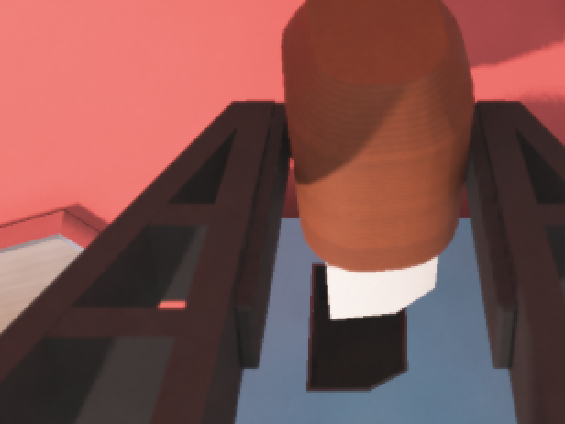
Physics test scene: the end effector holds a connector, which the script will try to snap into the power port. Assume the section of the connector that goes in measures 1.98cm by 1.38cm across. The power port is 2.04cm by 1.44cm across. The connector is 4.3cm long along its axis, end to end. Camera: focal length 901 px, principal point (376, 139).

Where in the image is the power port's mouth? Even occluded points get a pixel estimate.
(358, 325)
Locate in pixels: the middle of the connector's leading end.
(375, 248)
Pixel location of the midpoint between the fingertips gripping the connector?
(376, 127)
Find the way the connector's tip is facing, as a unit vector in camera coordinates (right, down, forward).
[0.00, 0.60, 0.80]
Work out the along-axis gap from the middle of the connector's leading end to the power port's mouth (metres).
0.026 m
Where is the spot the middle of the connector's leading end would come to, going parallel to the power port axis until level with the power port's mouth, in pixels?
(376, 321)
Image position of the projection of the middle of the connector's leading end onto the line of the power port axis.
(354, 252)
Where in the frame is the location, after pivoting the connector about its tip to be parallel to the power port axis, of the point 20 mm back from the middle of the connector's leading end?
(375, 170)
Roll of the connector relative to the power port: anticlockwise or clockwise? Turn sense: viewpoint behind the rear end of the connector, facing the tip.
Anticlockwise
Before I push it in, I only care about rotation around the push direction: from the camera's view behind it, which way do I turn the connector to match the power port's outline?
Clockwise
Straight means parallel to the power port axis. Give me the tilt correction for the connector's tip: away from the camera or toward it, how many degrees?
Away from the camera, 3.6°
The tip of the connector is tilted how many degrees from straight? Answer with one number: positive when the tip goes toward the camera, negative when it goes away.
+3.6°
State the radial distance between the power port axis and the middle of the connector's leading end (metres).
0.003 m
